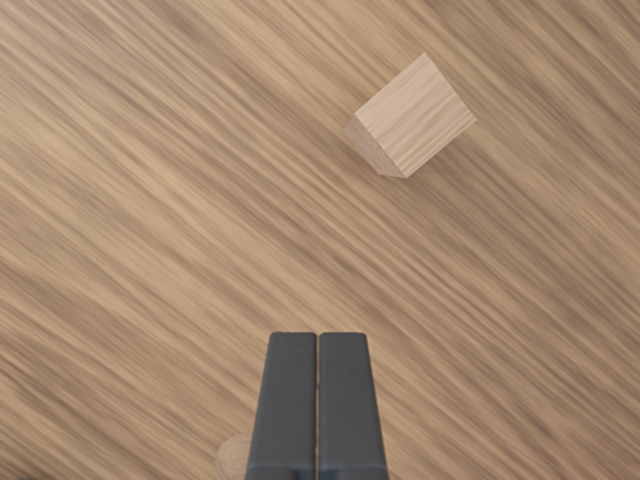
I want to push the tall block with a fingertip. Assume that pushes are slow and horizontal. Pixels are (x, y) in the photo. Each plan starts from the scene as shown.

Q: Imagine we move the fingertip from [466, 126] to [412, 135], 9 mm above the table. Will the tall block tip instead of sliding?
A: No

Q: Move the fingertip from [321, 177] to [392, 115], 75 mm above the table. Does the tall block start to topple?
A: Yes

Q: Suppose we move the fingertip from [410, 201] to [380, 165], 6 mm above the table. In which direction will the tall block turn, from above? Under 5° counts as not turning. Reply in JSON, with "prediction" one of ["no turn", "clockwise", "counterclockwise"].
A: {"prediction": "clockwise"}

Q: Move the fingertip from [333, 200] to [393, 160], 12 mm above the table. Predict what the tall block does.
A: It slides, and turns counterclockwise by about 35° (seen from above).
